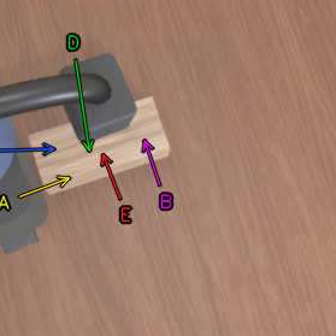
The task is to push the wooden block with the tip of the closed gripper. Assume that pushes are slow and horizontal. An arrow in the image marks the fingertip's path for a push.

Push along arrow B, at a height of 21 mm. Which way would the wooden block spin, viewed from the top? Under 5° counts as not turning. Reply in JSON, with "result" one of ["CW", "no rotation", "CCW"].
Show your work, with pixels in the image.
The push goes from [159, 185] to [144, 140].
In the image, it goes mostly up.
The center of mass is at [100, 146].
The push's line passes right of the center of mass.
Pushing up, right of the center of mass, turns it counterclockwise.
Answer: {"result": "CCW"}
